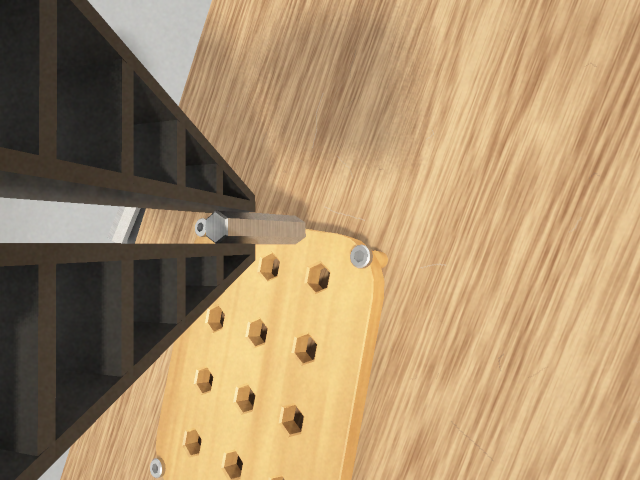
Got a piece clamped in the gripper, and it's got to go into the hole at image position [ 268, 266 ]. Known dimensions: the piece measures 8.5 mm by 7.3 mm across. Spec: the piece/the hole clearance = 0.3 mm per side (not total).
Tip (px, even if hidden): [296, 230]
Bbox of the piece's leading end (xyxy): [287, 218, 305, 241]
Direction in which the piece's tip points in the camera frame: [0.55, 0.01, 0.84]
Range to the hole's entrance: 17.7 cm
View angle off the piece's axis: 35°
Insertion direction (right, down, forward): [0.60, 0.13, 0.79]
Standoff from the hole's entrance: 9.9 mm
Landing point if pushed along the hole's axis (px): [316, 234]
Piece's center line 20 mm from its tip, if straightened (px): [248, 219]
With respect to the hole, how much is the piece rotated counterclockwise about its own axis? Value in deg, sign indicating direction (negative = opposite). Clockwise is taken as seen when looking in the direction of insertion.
9
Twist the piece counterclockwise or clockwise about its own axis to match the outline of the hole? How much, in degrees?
9° clockwise
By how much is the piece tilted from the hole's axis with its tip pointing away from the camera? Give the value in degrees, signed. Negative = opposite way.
5
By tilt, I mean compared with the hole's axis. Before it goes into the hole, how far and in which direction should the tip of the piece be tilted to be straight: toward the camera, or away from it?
5° toward the camera
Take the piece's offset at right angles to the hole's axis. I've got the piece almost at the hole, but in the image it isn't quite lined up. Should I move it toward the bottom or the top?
bottom
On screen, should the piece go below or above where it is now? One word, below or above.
below
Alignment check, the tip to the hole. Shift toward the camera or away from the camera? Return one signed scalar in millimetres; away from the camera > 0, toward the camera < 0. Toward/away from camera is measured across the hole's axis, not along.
17.6
